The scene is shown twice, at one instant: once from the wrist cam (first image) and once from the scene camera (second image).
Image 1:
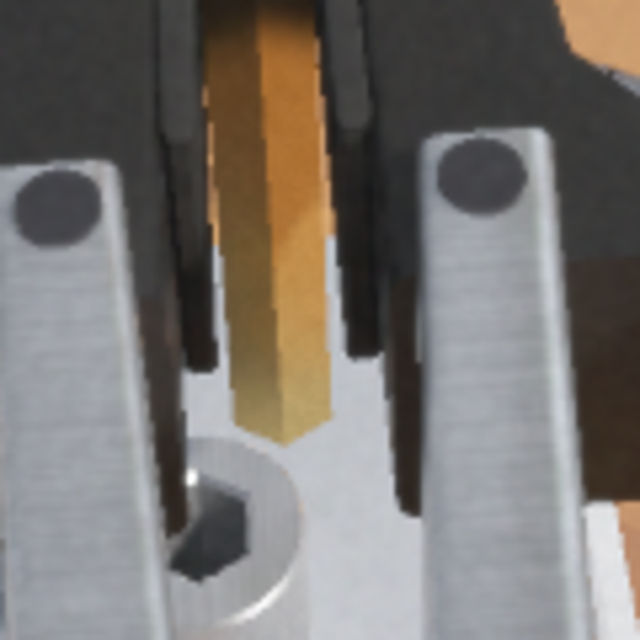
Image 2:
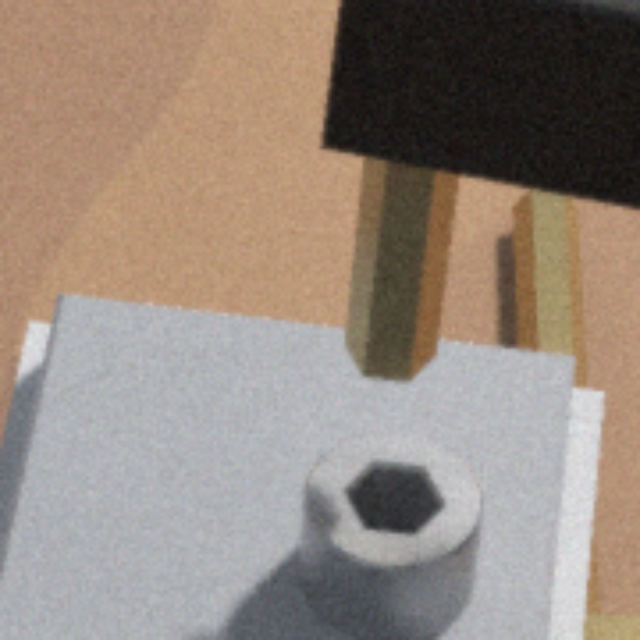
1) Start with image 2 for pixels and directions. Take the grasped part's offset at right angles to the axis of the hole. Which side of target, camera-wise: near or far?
Far.
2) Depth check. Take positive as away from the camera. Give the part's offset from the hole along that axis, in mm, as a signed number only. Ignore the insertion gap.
+7.1
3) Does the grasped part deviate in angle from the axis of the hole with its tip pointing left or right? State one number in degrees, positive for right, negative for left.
-0.8
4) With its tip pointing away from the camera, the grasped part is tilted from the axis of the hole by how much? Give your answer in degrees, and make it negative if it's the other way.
-0.3
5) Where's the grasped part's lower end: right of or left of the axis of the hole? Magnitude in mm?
1.7 mm left
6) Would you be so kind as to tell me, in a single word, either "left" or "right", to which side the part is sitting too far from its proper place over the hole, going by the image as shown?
left
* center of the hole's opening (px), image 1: [197, 526]
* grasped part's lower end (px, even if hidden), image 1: [281, 401]
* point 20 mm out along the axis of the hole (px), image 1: [180, 357]
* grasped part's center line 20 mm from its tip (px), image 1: [270, 223]
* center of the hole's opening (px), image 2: [394, 497]
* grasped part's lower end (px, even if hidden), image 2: [389, 354]
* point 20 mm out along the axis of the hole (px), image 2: [408, 351]
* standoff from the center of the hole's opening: 11.6 mm
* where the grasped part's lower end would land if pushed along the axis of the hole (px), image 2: [381, 437]
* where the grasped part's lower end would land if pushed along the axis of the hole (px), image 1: [288, 497]
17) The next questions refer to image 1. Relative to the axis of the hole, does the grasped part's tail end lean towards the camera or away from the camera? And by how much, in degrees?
0.8 deg towards
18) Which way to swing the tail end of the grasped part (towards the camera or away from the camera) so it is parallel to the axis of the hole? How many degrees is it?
0.8 deg away
